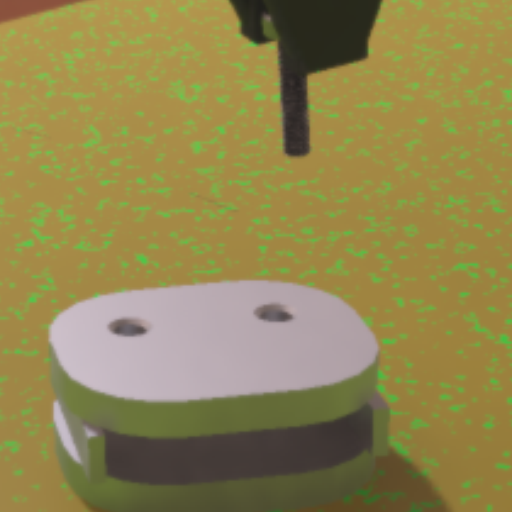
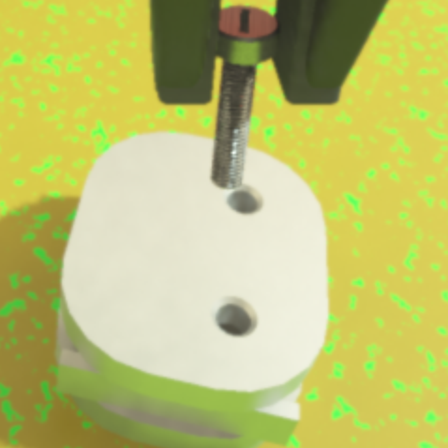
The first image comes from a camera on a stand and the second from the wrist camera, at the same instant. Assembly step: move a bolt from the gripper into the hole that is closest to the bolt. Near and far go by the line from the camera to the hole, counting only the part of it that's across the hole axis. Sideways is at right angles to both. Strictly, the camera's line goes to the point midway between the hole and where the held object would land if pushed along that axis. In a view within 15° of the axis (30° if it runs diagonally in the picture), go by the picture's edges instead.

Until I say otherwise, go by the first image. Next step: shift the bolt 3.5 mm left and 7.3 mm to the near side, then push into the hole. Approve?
Not yet. That move goes the wrong way. Swing the bolt's rear end 3 degrees right and 7 degrees to the far side, pivoting on its lower end. Move the bolt 3.5 mm left and 7.3 mm to the far side. Then slide it straight in.
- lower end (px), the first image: [296, 152]
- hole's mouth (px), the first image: [276, 312]
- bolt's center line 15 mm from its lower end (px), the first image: [293, 77]
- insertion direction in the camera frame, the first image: [0.08, 0.93, 0.36]
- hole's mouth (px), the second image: [234, 316]
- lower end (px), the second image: [226, 179]
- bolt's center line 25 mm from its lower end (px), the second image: [242, 39]
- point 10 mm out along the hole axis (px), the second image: [245, 283]
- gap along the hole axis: 35.5 mm
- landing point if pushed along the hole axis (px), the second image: [189, 312]
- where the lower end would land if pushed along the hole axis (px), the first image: [294, 329]
